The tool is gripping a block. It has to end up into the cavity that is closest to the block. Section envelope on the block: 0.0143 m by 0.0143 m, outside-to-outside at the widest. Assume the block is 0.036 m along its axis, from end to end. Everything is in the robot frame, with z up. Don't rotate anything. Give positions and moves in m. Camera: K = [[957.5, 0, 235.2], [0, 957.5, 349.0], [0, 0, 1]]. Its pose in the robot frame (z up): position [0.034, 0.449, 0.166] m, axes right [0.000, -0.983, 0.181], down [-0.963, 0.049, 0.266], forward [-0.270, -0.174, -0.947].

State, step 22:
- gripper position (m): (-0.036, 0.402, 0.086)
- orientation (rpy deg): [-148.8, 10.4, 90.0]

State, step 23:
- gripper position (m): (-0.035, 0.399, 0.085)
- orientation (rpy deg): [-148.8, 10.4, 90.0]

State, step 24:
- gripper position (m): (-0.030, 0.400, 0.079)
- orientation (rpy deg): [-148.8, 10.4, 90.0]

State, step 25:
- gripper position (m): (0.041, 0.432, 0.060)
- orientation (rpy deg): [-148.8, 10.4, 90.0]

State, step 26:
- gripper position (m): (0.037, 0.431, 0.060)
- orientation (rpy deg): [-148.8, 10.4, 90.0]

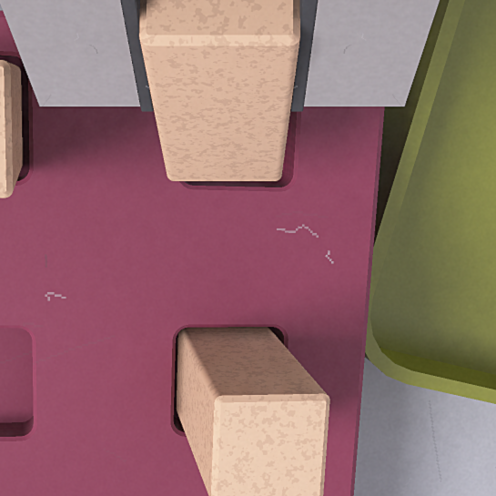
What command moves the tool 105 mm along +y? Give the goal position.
(0.037, 0.536, 0.060)
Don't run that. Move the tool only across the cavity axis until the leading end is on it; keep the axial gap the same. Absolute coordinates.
(0.037, 0.427, 0.060)
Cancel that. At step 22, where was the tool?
(-0.036, 0.402, 0.086)
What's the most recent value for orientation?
[-148.8, 10.4, 90.0]
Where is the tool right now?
(0.037, 0.431, 0.060)
